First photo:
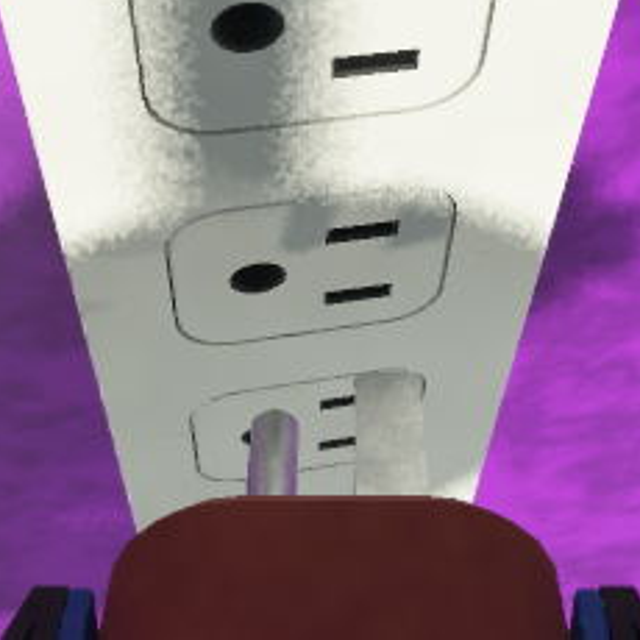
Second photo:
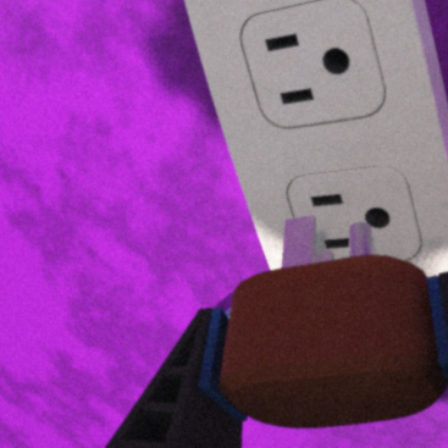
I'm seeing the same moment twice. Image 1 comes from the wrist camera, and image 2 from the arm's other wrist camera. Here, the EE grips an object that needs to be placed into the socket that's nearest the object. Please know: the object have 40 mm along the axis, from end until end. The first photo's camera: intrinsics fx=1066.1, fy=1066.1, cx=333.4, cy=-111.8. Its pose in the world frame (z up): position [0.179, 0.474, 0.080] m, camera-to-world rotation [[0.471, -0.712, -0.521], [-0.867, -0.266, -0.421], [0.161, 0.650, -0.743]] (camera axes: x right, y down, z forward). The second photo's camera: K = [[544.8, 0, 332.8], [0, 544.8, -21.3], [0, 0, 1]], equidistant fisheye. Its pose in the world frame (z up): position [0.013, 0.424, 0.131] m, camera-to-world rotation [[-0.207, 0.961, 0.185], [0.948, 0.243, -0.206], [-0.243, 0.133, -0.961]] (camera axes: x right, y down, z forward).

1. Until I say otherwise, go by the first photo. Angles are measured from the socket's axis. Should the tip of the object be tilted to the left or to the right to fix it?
The tip should be tilted to the left.
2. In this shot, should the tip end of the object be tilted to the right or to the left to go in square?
It should be tilted to the left.
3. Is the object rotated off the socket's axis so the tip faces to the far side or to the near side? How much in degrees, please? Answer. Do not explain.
19 deg to the far side
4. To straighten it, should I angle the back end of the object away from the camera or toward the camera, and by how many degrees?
Away from the camera, 19 degrees
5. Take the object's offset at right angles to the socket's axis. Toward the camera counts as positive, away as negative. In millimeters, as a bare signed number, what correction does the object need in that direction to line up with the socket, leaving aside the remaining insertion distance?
5
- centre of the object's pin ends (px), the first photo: [333, 422]
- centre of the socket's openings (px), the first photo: [312, 270]
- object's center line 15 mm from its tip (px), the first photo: [333, 568]
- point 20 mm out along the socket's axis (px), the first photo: [344, 468]
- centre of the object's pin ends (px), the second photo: [333, 232]
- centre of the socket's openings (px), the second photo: [353, 220]
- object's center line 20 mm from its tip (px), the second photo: [333, 309]
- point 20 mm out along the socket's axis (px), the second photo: [333, 269]
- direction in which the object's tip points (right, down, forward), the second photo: [0.00, -0.39, 0.92]
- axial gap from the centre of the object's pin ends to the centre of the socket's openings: 14 mm
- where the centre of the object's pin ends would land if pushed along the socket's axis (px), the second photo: [347, 201]
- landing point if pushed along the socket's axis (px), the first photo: [314, 296]
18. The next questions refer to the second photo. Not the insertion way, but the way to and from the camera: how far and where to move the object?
4 mm farther from the camera
